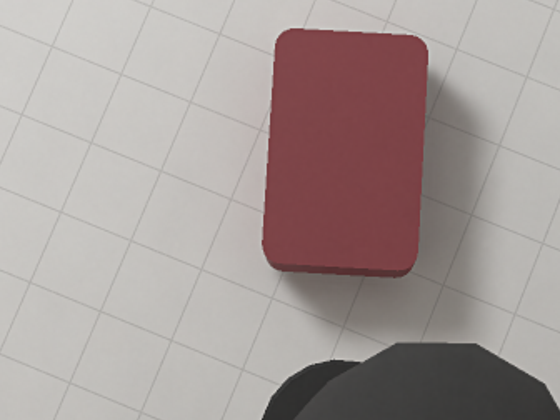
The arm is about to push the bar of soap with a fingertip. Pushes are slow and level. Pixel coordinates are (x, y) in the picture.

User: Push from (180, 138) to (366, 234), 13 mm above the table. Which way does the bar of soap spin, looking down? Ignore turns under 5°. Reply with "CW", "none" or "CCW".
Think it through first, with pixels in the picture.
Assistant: In the picture, it goes mostly right.
The center of mass is at (345, 154).
The push's line passes below the center of mass.
Pushing right, below the center of mass, turns it counterclockwise.
Answer: CCW
